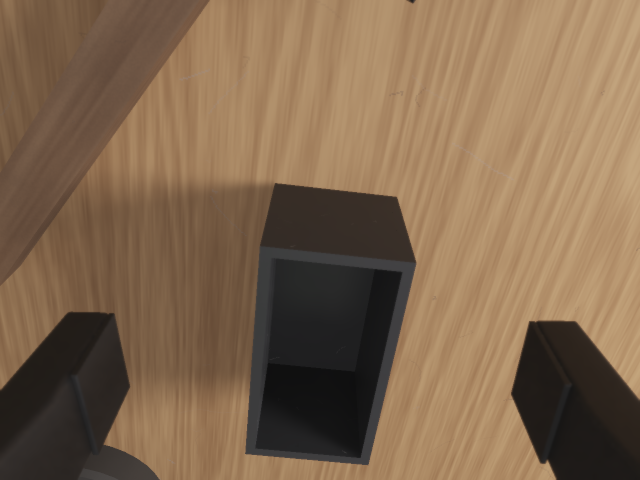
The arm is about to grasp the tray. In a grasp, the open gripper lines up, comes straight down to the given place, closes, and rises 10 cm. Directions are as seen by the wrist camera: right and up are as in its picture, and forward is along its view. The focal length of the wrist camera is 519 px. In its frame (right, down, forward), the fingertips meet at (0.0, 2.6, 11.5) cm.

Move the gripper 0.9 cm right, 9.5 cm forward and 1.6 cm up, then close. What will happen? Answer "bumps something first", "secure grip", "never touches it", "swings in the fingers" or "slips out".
secure grip
